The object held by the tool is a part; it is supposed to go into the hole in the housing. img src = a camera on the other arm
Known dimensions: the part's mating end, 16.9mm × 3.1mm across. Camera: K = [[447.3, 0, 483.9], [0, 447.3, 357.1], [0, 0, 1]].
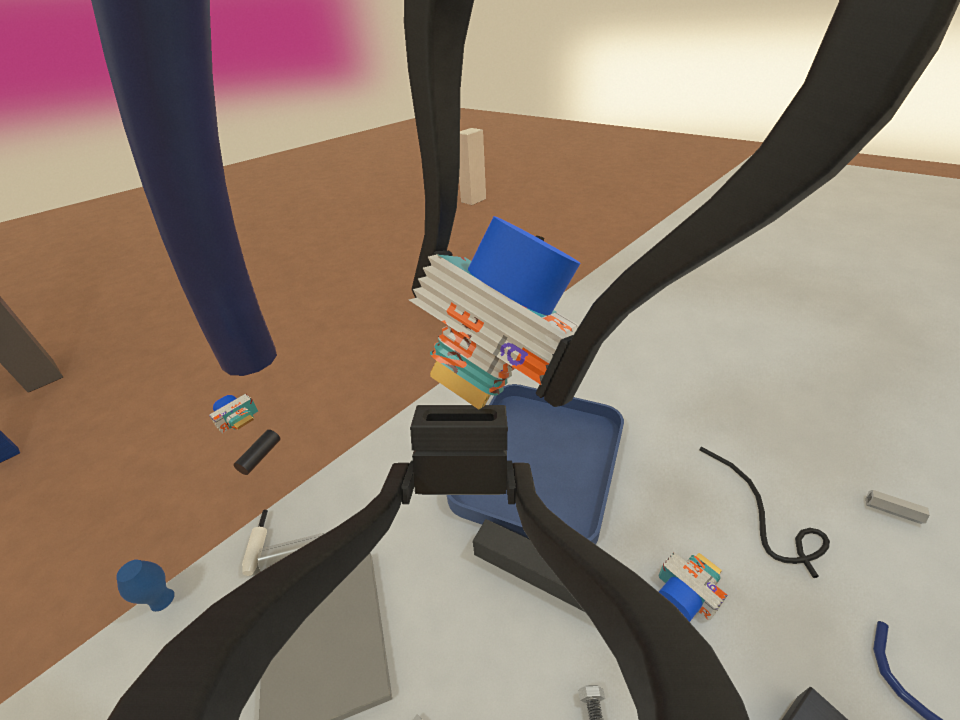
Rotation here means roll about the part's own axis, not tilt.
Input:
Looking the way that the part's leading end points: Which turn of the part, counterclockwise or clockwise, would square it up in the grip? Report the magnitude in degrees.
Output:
Clockwise, 15°
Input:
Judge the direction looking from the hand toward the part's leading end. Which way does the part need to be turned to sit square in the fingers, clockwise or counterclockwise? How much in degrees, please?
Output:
Clockwise, 15°
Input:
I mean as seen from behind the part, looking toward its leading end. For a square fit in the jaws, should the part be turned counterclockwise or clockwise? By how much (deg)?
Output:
Clockwise, 15°
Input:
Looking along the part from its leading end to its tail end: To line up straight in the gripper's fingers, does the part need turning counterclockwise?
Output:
Yes
